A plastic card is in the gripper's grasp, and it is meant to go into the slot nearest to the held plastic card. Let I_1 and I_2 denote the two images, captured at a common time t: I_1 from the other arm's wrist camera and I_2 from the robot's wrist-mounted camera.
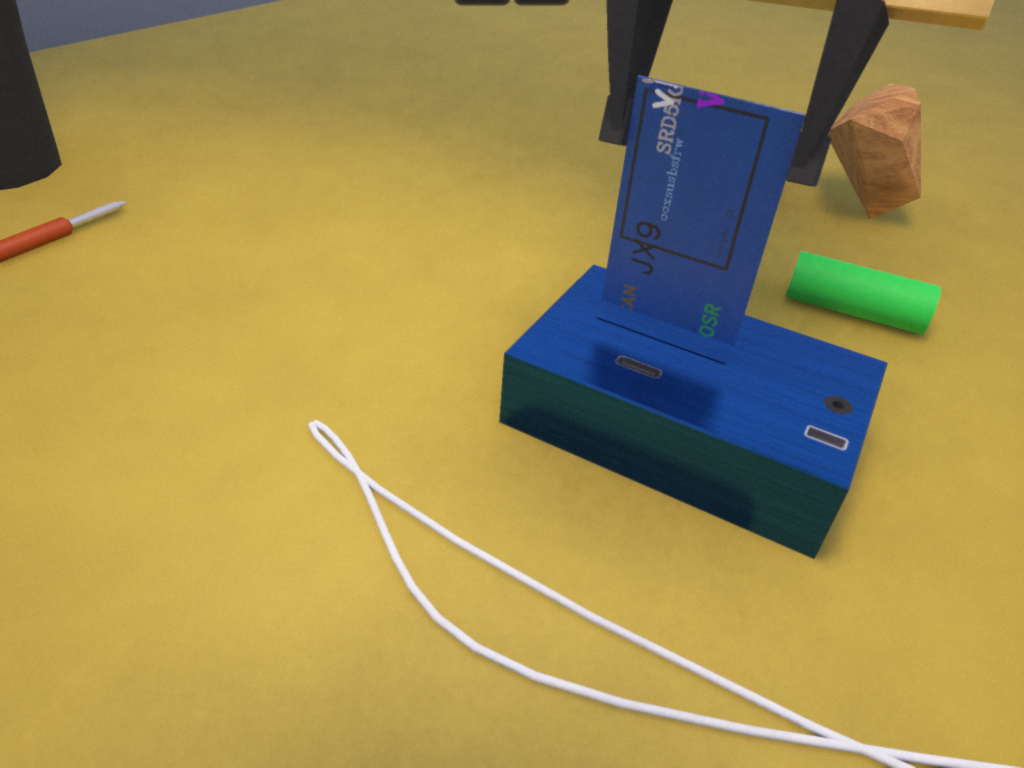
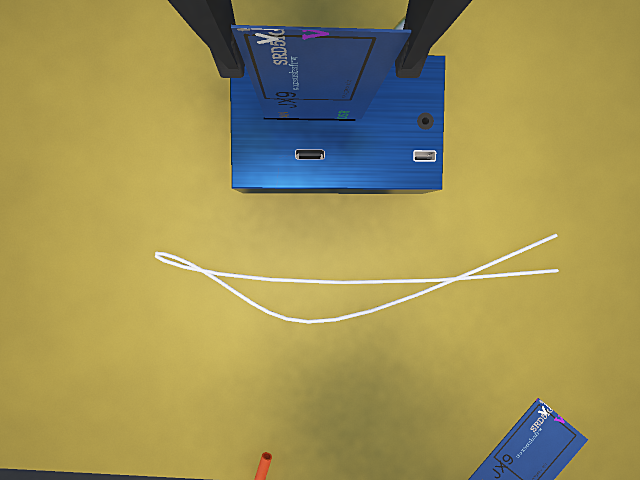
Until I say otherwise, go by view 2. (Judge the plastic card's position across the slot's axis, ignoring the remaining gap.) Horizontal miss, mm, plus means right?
2 mm
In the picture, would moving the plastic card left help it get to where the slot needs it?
Yes
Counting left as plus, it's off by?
-2 mm
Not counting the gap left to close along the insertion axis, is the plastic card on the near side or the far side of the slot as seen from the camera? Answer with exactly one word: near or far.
near
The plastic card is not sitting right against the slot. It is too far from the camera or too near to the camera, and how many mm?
Too near to the camera, by 2 mm.
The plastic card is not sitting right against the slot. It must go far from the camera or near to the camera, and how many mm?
Far from the camera, by 2 mm.
